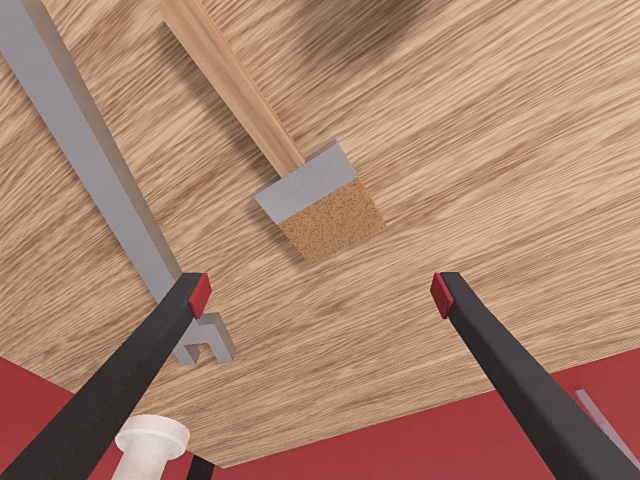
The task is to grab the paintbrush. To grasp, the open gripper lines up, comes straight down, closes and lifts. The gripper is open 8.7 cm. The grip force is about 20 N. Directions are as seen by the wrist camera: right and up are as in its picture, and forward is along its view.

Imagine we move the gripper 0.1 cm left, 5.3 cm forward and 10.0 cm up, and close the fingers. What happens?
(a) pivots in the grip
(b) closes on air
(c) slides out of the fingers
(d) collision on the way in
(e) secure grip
d
